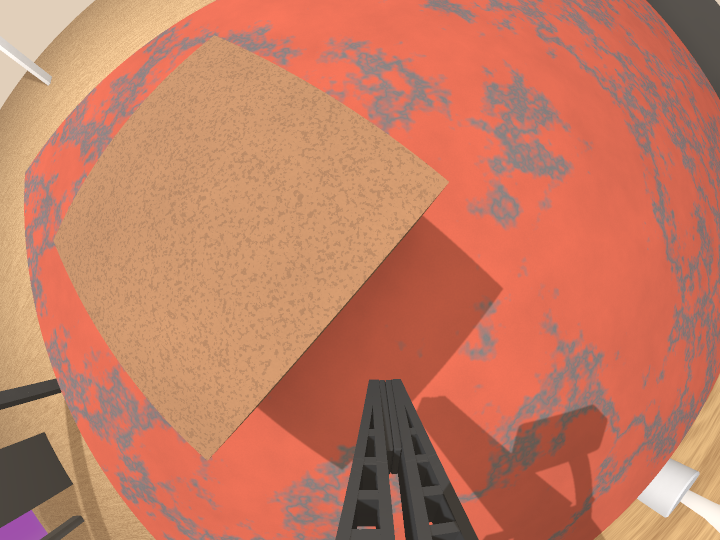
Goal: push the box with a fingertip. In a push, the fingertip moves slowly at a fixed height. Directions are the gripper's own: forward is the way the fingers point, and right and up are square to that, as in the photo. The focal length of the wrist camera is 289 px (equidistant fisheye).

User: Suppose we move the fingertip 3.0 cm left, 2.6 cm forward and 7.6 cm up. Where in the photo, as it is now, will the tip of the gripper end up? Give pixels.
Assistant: [311, 192]

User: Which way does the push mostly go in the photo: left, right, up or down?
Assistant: up

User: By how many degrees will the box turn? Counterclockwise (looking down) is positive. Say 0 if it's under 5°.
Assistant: 26
